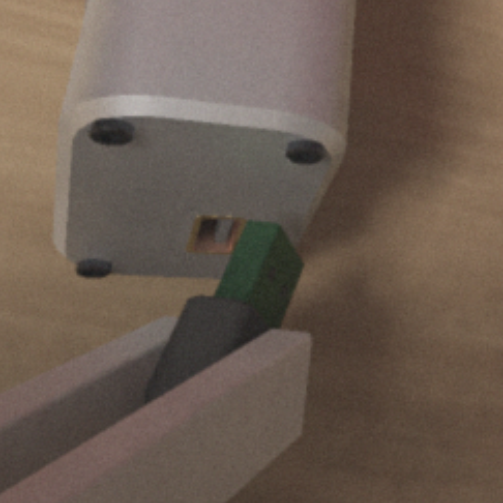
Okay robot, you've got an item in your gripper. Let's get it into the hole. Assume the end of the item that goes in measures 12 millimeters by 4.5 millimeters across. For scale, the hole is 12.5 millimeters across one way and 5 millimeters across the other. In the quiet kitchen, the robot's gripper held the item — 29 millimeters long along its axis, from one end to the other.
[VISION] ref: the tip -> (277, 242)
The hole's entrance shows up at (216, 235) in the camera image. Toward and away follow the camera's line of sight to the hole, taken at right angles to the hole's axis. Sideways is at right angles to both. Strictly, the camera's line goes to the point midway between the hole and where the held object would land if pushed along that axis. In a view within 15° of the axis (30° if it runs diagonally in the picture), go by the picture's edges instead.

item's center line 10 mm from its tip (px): (248, 311)
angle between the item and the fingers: 51°
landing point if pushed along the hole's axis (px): (281, 207)
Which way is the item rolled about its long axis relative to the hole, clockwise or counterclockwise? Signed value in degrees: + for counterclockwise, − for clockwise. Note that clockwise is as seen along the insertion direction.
27
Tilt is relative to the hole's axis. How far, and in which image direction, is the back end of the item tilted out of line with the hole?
15° to the left
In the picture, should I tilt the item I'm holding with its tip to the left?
Yes
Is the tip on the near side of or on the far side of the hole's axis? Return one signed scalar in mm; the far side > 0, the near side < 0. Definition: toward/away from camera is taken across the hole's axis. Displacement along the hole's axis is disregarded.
-10.6
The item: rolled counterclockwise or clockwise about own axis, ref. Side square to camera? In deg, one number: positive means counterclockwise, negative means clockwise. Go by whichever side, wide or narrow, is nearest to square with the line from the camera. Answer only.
26
